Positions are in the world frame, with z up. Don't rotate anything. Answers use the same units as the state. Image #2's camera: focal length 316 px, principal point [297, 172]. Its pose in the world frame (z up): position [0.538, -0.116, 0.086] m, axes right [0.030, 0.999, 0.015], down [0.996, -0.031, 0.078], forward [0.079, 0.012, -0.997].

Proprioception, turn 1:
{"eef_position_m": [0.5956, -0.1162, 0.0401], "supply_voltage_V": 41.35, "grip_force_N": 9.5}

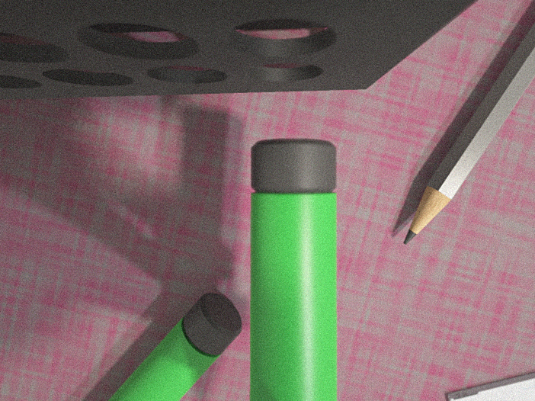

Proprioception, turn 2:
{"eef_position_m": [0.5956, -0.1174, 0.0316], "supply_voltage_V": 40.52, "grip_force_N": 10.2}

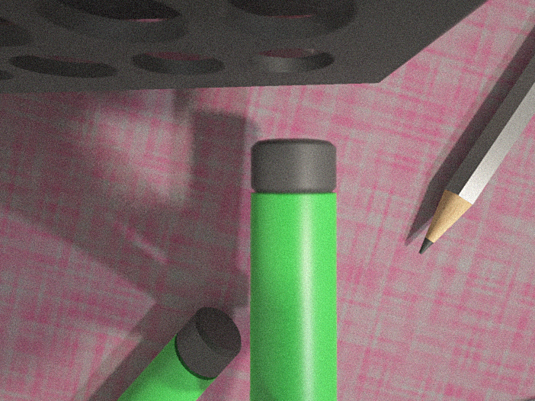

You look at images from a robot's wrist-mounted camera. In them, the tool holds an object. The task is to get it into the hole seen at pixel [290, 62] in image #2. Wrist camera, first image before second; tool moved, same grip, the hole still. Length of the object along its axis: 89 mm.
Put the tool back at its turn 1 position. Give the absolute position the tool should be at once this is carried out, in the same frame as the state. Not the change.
[0.5956, -0.1162, 0.0401]

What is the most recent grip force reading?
10.2 N

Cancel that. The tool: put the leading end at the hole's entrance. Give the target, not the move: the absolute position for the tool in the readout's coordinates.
[0.5811, -0.1175, 0.0298]
